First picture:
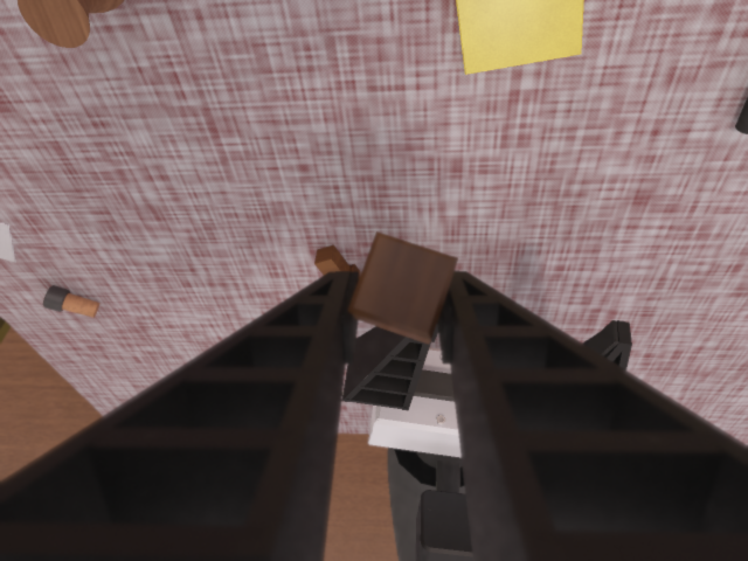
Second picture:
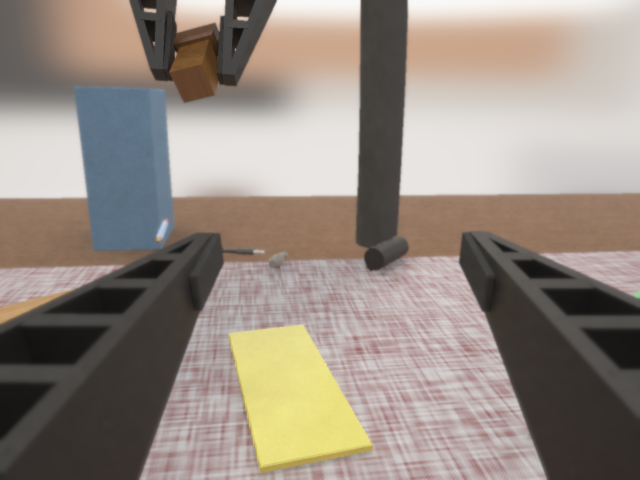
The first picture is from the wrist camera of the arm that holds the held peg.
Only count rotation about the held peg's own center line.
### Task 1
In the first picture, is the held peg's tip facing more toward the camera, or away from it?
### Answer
away

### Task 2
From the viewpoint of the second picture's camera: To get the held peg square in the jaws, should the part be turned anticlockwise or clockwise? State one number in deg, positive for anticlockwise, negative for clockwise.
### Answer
-19

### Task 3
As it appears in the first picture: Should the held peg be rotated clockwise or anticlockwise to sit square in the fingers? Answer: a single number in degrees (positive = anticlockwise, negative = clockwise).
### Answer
19

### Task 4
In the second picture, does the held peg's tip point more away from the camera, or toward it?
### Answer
toward

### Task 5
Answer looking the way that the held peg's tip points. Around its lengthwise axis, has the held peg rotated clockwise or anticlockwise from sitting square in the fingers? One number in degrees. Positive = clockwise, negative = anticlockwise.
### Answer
19

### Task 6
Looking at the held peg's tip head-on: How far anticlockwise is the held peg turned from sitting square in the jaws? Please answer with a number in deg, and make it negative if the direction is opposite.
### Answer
19
